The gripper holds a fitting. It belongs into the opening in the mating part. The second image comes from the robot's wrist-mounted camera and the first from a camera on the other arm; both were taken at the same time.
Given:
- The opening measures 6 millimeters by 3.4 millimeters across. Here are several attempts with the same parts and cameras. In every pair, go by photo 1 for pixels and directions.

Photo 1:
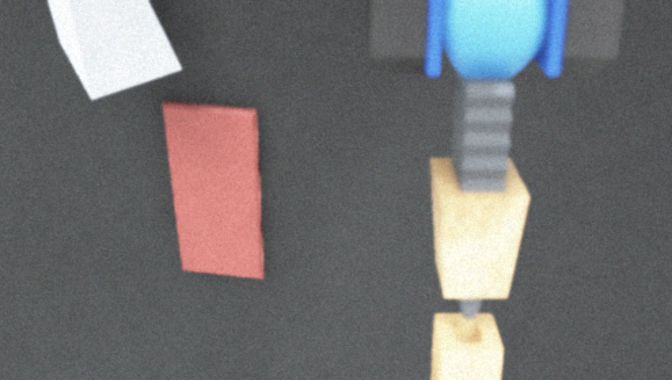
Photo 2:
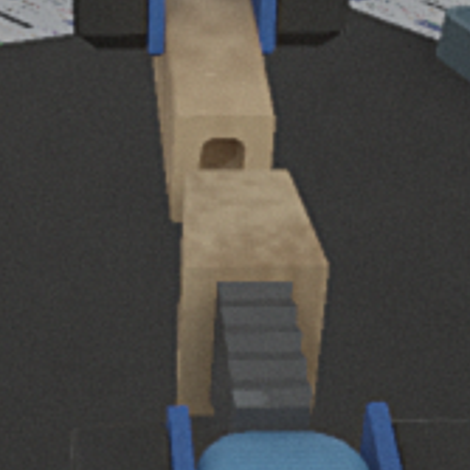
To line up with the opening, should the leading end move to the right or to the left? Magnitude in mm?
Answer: 0 mm

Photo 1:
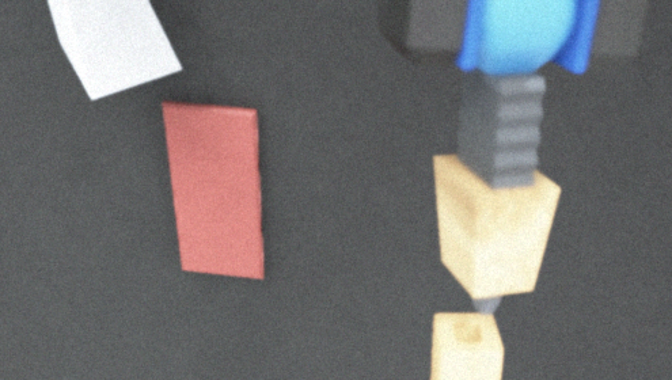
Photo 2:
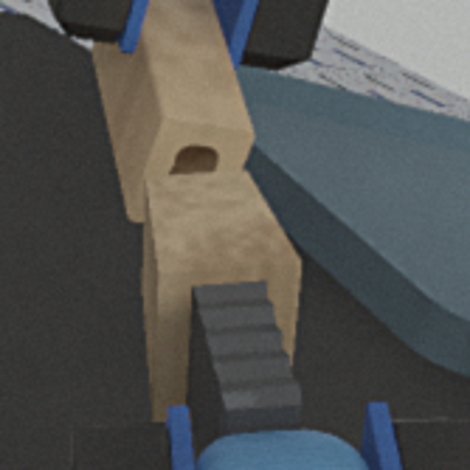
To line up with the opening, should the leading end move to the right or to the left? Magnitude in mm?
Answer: Left, 2 mm

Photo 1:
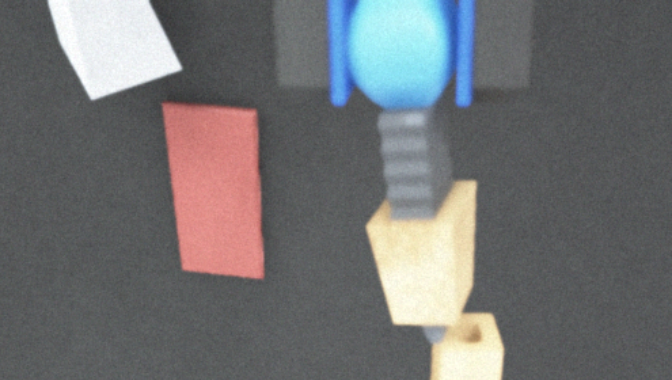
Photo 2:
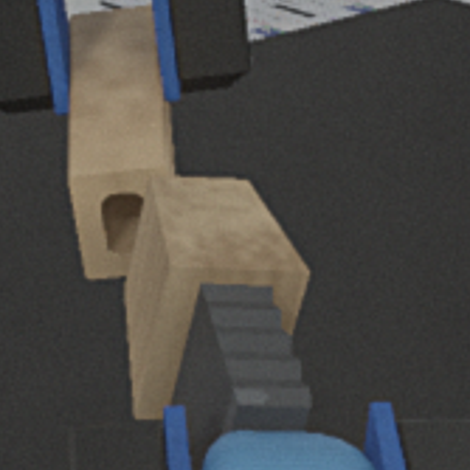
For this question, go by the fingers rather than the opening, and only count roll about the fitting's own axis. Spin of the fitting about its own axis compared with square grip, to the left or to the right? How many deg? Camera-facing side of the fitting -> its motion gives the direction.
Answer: Left, 9.0 degrees
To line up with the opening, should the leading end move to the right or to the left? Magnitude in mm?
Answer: Right, 4 mm

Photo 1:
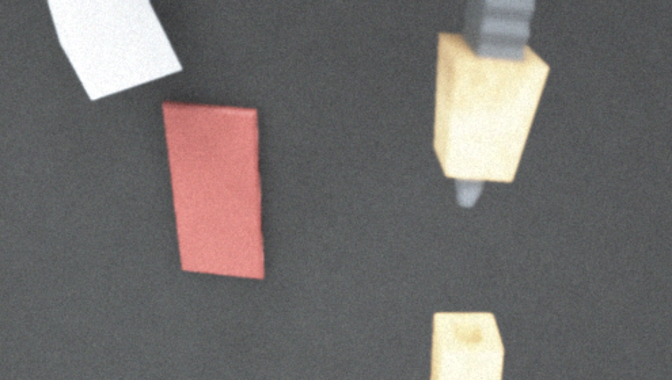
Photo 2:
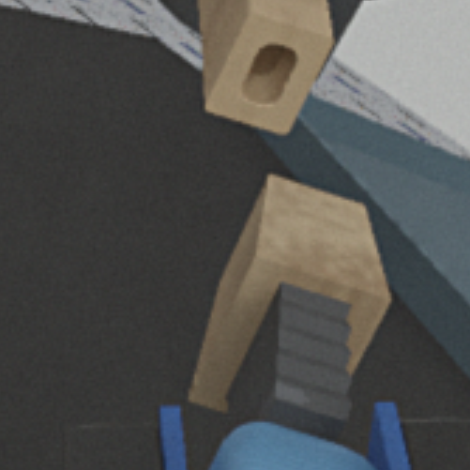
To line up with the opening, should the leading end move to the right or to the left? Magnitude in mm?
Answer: Right, 1 mm

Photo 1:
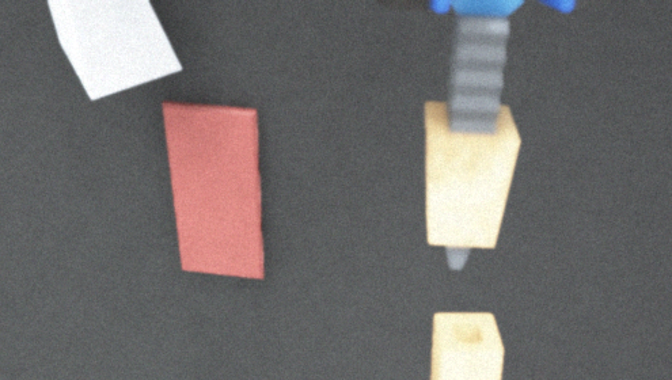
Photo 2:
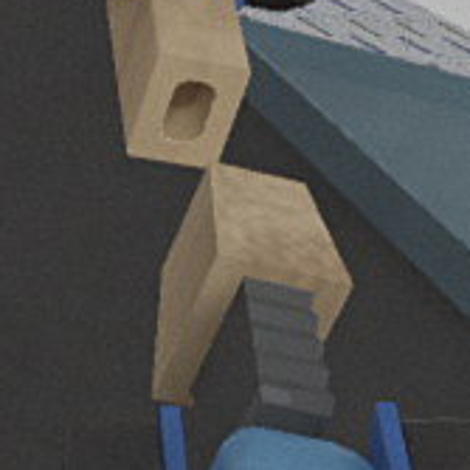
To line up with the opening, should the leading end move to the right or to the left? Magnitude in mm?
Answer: Right, 2 mm

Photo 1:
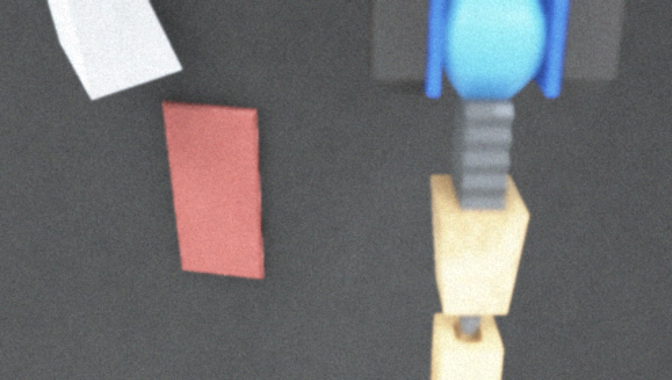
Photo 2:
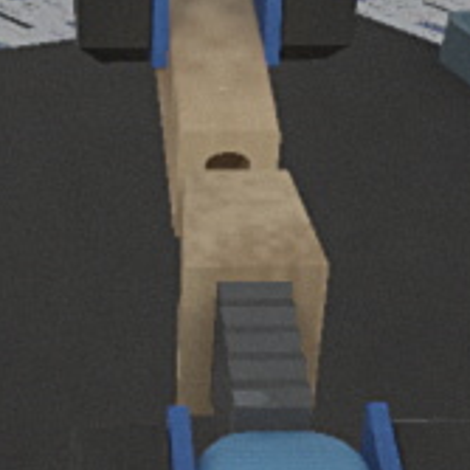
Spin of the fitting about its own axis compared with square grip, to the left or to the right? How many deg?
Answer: 0.0 degrees
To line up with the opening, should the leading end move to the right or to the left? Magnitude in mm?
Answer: 0 mm
